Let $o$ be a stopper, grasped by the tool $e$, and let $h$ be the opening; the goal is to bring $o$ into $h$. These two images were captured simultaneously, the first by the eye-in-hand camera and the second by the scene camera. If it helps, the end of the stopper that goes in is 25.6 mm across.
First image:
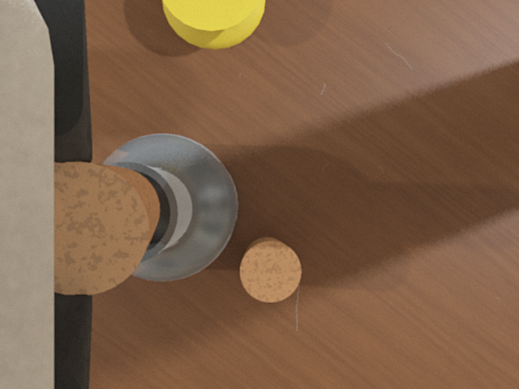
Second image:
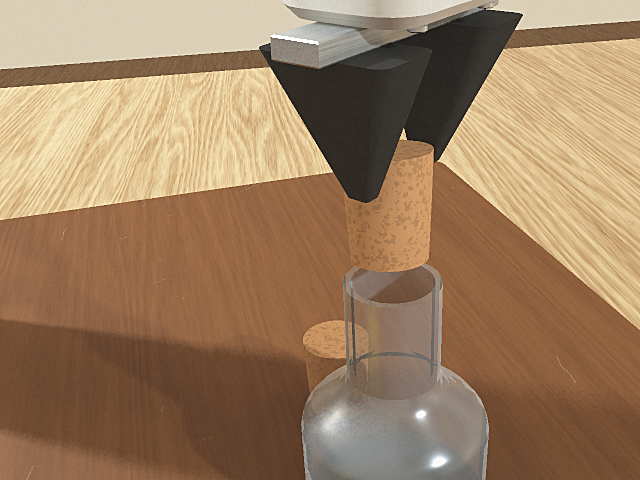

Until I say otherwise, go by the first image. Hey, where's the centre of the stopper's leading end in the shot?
(116, 209)
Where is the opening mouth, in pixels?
(126, 213)
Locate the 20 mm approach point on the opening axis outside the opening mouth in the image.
(103, 216)
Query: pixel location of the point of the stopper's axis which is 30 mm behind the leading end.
(84, 227)
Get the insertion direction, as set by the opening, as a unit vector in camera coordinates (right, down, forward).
[-0.04, 0.00, 1.00]
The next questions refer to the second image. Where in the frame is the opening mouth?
(392, 281)
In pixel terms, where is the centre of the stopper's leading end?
(389, 256)
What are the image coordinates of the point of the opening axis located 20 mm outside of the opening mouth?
(392, 223)
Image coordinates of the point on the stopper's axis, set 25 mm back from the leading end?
(387, 177)
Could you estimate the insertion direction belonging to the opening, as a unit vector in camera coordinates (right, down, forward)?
[0.05, 0.89, 0.45]
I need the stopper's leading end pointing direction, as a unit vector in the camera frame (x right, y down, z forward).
[0.06, 0.94, 0.34]
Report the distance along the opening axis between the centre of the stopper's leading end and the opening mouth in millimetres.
9.3 mm
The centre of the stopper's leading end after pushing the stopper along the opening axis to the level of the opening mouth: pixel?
(390, 283)
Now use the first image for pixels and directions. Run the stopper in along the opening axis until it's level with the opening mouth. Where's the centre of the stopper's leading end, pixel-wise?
(126, 208)
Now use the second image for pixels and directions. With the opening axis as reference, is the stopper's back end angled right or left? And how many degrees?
left, 1°
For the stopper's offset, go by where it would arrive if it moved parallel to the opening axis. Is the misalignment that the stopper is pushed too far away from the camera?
No
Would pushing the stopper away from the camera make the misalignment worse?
No
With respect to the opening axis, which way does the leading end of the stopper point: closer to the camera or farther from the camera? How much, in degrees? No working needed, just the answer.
closer, 7°
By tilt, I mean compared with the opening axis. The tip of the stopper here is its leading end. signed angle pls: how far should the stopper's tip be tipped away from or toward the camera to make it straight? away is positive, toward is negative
+7°
